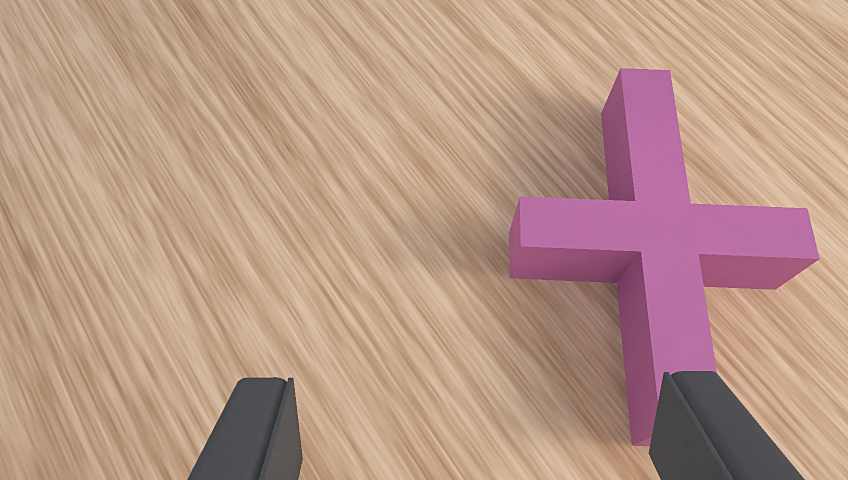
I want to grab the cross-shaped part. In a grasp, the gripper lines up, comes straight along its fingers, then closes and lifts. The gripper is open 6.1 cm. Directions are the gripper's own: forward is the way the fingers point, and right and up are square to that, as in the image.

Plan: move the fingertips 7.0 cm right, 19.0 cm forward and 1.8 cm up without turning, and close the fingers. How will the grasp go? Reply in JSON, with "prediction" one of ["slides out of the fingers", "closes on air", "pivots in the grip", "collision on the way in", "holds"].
{"prediction": "holds"}

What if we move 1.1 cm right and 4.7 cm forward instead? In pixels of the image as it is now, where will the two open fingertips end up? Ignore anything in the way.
(377, 284) and (632, 280)

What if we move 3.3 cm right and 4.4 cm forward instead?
(470, 290) and (729, 286)

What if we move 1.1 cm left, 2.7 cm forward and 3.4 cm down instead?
(282, 456) and (544, 452)
